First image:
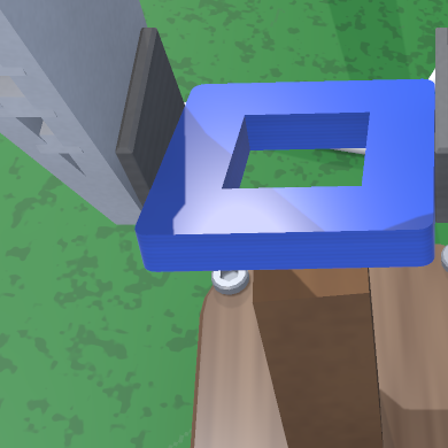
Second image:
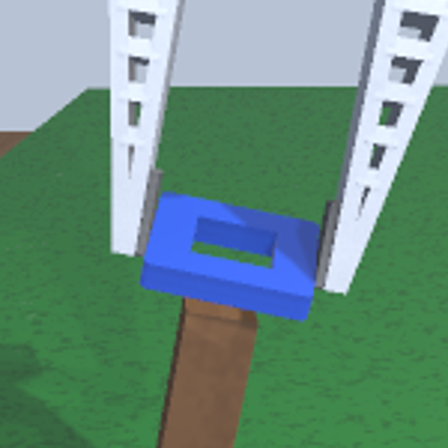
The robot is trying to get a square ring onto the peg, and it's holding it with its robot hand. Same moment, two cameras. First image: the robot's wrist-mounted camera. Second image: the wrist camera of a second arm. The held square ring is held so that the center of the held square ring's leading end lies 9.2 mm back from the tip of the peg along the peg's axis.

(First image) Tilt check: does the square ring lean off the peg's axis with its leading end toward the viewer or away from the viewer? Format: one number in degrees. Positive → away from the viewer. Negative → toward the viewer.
-14
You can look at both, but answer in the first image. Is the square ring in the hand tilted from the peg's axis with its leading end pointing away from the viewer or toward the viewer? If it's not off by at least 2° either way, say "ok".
Toward
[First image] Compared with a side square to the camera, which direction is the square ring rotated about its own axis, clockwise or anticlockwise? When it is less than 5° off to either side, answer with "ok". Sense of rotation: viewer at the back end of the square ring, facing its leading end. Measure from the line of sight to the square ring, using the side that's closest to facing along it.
Clockwise
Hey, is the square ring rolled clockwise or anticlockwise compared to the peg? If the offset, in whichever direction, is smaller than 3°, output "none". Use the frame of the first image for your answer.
Clockwise
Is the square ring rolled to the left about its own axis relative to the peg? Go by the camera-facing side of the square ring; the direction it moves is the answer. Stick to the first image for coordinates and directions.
Yes
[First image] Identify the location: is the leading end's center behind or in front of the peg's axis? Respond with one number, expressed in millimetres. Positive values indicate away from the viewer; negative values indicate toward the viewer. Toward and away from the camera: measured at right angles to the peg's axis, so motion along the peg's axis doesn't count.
3
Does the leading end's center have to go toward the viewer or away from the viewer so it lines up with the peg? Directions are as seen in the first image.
Toward
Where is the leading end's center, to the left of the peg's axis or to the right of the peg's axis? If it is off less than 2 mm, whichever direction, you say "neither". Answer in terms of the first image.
neither
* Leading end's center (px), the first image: (304, 185)
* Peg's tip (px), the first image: (310, 250)
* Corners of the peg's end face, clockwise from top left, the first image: (255, 211), (363, 203), (369, 292), (252, 302)
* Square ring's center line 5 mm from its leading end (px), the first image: (300, 151)
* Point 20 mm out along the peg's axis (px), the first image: (293, 145)
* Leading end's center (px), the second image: (229, 266)
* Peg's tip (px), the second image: (220, 308)
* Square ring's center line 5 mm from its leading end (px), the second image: (234, 243)
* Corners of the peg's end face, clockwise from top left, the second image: (183, 293), (252, 304), (258, 323), (186, 312)
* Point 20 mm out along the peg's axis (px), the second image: (239, 209)
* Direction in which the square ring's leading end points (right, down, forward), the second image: [-0.15, 0.78, 0.60]
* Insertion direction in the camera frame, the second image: [-0.15, 0.91, 0.39]
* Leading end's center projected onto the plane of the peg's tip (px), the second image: (220, 312)
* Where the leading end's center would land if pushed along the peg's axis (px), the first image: (311, 230)
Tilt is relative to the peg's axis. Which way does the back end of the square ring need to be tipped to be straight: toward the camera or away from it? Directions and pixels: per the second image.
The back end needs to be tipped away from the camera.
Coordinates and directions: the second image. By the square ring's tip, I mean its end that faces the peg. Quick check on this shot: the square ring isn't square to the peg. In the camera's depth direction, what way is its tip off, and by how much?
Away from the camera, 14°
